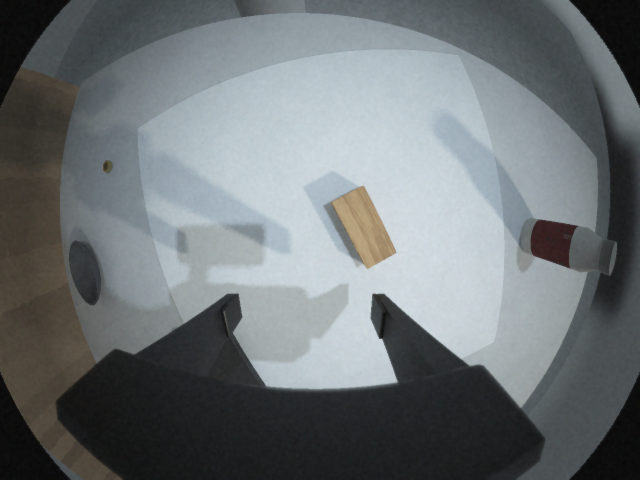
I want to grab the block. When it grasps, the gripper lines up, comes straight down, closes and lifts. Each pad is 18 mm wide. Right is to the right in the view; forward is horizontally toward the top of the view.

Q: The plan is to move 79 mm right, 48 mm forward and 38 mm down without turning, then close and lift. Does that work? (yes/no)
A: no

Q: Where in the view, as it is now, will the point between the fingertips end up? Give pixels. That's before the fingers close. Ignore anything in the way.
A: (409, 225)

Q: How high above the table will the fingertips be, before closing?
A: 9 mm
